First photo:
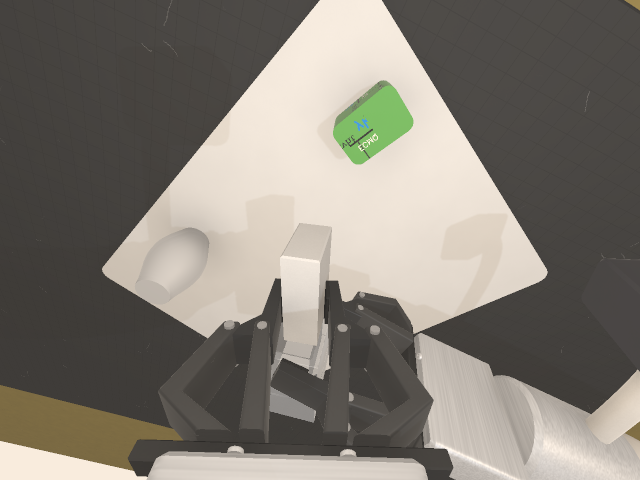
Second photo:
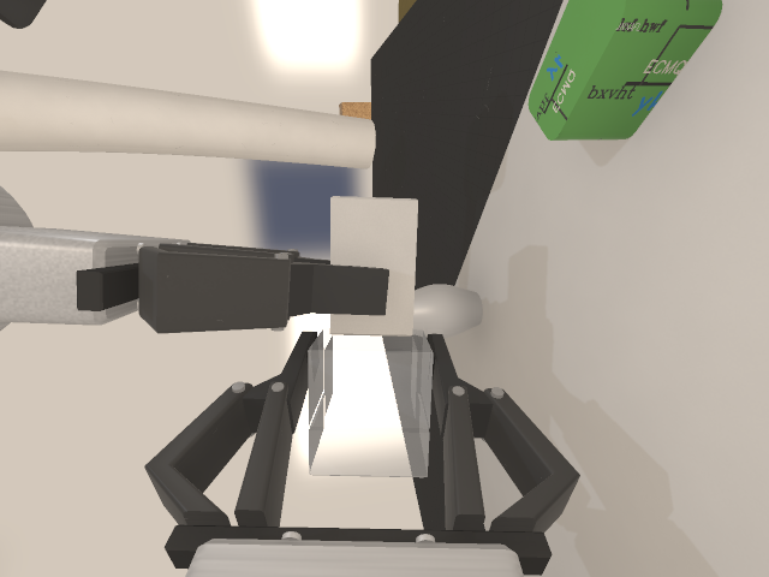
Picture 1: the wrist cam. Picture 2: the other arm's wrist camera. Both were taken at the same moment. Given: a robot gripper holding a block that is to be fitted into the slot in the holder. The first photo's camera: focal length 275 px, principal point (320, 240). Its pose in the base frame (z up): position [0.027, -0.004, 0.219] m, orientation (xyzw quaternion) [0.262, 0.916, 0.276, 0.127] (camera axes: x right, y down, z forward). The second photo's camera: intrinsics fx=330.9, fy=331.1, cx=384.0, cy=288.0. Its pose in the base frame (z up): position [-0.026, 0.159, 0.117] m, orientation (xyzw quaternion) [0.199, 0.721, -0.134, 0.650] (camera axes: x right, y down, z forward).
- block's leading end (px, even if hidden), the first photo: (307, 320)
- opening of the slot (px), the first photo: (298, 324)
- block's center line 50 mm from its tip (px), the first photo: (308, 255)
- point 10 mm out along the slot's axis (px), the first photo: (298, 313)
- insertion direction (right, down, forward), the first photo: [-0.05, 0.85, 0.52]
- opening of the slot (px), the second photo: (372, 338)
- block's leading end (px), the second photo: (371, 330)
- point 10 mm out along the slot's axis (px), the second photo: (372, 318)
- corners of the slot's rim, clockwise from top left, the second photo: (333, 330), (413, 332), (417, 347), (324, 345)
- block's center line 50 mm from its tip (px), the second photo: (374, 223)
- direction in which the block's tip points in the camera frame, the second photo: [-0.03, 0.99, 0.13]
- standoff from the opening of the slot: 5.7 mm
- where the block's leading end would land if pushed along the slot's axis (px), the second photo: (371, 342)
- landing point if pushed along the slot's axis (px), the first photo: (307, 326)
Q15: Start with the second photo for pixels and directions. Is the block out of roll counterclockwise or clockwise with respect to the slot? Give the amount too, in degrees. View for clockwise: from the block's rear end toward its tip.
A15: counterclockwise, 1.2°
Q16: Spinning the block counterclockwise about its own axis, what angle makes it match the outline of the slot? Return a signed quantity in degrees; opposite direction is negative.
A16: -1.2
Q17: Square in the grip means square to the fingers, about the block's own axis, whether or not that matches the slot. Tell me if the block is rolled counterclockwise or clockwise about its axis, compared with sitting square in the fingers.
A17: clockwise
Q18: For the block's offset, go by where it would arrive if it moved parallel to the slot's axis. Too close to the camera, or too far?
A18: Too close.
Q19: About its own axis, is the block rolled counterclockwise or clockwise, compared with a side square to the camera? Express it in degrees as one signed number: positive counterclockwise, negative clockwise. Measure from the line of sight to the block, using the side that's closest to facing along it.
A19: -0.5
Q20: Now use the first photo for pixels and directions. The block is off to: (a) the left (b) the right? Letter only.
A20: b
